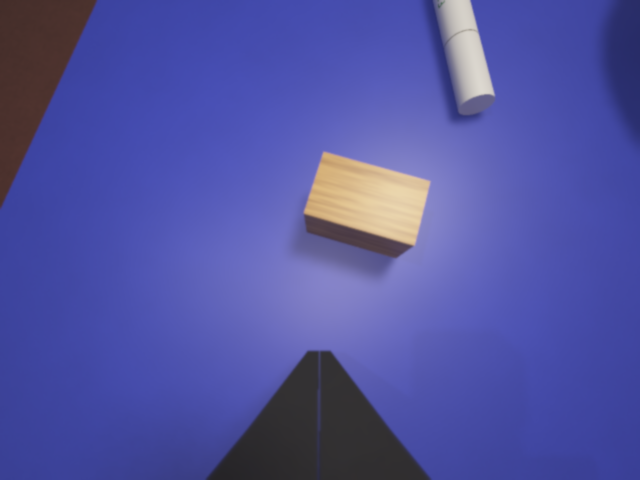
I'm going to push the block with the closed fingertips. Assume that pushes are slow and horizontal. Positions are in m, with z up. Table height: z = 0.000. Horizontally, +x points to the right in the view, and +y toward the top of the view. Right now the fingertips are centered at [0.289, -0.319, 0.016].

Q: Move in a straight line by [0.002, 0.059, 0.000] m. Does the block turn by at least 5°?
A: Yes.

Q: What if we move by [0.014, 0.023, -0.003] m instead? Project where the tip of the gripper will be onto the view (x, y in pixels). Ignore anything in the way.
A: [353, 300]
